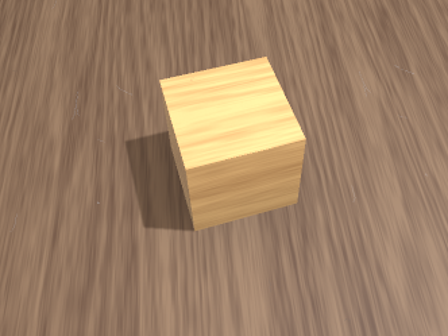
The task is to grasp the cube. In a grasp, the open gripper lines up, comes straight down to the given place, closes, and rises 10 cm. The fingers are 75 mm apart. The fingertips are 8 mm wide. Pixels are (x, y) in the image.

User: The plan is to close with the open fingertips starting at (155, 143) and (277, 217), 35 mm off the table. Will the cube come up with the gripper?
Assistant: No.
